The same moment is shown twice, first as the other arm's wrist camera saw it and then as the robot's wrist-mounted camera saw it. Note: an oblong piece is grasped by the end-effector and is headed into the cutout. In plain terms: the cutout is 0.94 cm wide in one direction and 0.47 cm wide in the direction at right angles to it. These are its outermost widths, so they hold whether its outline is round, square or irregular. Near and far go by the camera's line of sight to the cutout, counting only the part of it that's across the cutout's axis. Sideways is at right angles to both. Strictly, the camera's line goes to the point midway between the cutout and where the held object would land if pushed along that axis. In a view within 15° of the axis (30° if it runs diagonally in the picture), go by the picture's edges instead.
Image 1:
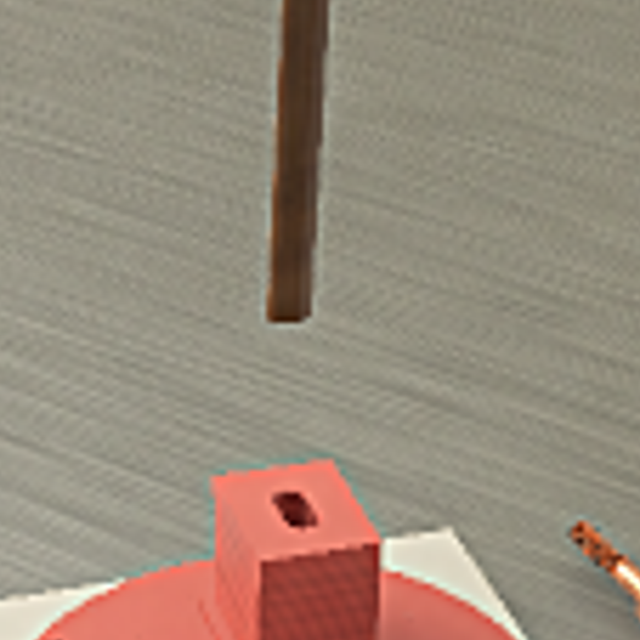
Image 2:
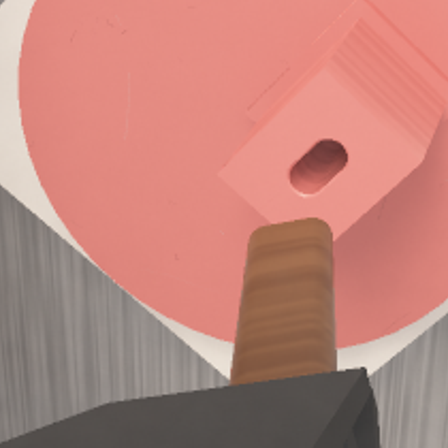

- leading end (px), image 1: (289, 317)
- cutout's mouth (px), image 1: (296, 508)
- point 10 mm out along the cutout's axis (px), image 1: (298, 445)
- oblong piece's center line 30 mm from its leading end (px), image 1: (301, 80)
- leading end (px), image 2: (290, 240)
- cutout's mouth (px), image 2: (317, 168)
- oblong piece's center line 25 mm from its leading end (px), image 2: (284, 351)
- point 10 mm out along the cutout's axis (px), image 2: (296, 203)
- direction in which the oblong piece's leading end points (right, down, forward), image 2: [-0.11, -0.35, 0.93]
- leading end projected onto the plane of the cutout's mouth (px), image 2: (346, 142)
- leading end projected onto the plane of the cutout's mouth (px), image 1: (285, 487)
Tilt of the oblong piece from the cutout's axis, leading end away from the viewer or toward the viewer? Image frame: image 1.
toward
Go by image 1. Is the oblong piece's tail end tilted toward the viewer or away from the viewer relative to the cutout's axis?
away
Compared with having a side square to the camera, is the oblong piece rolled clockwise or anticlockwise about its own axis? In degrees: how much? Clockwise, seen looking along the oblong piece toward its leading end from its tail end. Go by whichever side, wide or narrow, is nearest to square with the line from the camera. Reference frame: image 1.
Unclear from this view: somewhere between 27.0 deg clockwise and 10.0 deg anticlockwise. A closer look or another angle would help.
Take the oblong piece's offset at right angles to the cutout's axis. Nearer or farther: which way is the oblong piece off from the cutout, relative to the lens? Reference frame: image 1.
Farther
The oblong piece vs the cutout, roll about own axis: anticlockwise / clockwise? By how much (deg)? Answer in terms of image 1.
clockwise, 36.9 deg
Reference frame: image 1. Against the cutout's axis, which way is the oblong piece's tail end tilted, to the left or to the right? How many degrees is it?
right, 1.8 deg
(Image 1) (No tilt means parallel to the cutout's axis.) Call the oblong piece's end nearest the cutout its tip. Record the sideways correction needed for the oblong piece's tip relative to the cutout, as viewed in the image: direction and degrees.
Right, 1.8°
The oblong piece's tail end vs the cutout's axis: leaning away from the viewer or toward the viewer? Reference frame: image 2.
toward
